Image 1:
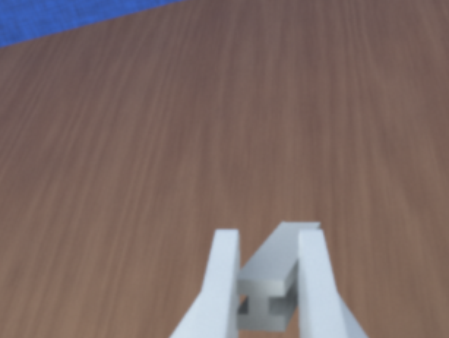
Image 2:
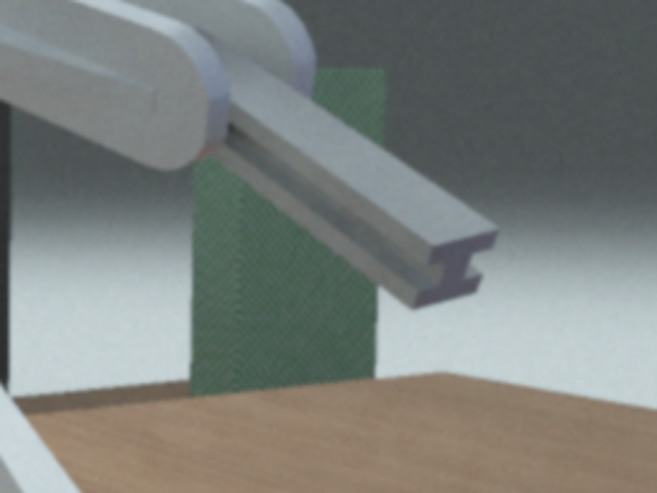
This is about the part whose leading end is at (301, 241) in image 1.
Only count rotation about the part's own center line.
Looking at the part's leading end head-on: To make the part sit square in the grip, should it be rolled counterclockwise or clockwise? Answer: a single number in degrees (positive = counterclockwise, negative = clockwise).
0.9
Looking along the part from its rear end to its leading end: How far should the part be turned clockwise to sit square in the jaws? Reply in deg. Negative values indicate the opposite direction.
0.9
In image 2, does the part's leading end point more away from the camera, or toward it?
toward
